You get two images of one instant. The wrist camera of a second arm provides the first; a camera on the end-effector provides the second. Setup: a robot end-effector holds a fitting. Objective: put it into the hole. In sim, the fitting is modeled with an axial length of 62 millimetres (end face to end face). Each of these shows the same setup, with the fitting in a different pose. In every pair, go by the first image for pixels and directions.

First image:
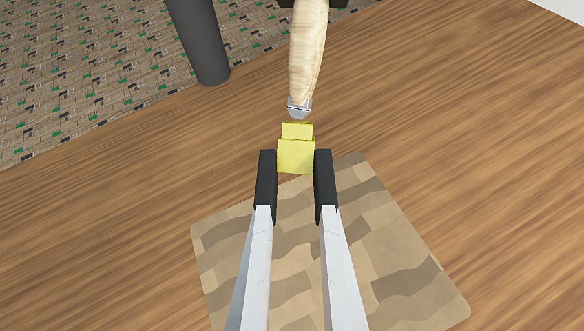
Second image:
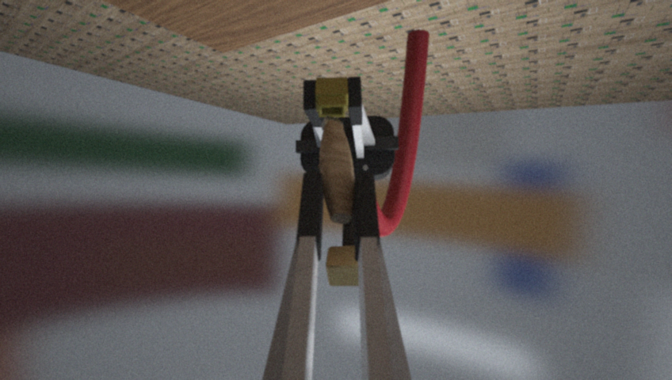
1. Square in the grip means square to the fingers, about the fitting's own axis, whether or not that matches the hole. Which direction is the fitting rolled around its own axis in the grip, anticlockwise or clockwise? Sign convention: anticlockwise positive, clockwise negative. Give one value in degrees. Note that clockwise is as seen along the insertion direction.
-24
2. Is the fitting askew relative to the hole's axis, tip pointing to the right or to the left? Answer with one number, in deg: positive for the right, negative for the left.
-4
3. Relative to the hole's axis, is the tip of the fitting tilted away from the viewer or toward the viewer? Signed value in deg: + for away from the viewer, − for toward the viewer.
0
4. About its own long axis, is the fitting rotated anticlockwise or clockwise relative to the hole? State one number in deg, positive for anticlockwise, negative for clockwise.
-24
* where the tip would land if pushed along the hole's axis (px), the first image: (297, 123)

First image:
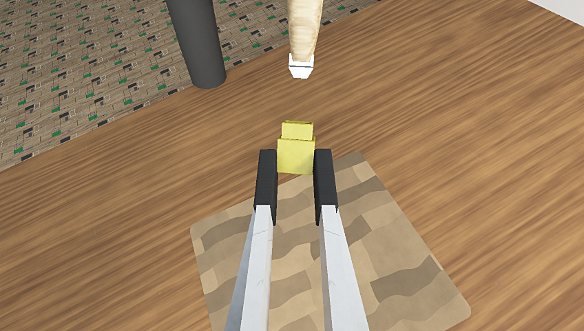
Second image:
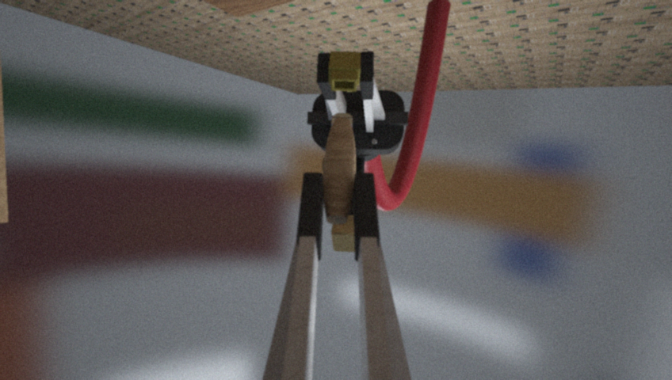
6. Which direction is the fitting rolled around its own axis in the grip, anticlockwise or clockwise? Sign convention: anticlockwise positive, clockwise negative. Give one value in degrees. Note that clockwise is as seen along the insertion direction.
0
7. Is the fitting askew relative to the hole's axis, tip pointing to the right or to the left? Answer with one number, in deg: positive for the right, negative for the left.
0
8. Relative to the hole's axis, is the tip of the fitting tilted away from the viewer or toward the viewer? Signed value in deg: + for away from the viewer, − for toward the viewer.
-2
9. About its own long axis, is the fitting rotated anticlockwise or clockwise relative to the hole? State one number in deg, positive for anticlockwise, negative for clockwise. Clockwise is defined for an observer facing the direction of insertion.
1
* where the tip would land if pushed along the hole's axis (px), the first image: (297, 123)

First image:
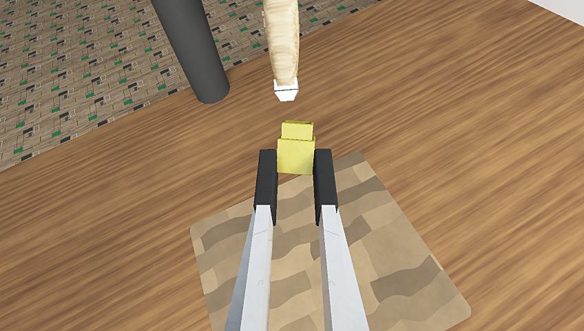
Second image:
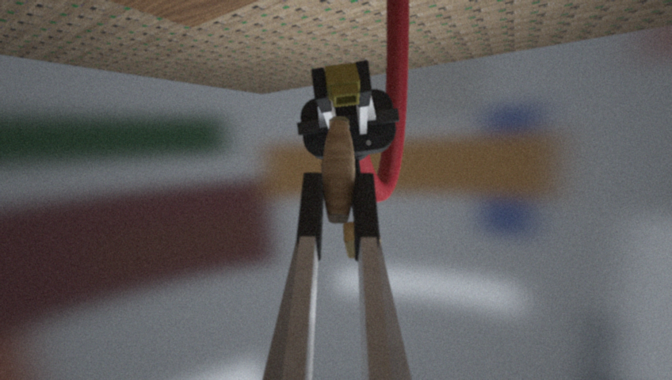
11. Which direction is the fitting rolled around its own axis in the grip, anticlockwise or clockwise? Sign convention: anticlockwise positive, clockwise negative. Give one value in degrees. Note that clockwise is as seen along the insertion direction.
0
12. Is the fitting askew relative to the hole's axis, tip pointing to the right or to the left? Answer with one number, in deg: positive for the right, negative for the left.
7
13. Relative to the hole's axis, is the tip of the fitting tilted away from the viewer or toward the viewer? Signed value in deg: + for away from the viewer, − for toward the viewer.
-8
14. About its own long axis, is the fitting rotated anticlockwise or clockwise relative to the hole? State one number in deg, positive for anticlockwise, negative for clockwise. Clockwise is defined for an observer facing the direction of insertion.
-2
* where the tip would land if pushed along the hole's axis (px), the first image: (286, 122)

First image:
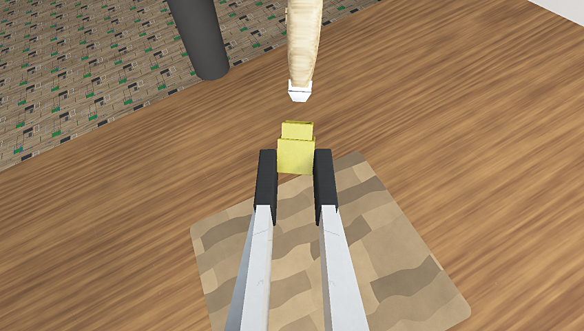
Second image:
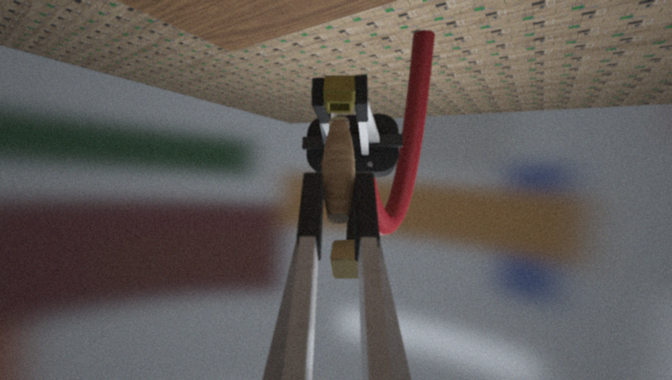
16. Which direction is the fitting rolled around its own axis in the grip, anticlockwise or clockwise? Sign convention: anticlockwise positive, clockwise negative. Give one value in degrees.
0
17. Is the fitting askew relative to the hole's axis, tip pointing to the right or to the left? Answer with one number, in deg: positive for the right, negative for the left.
0
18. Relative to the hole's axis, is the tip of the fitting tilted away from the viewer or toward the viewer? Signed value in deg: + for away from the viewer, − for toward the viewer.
0
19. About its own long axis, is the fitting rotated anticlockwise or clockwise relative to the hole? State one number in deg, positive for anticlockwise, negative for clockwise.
0
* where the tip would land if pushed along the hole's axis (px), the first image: (298, 122)
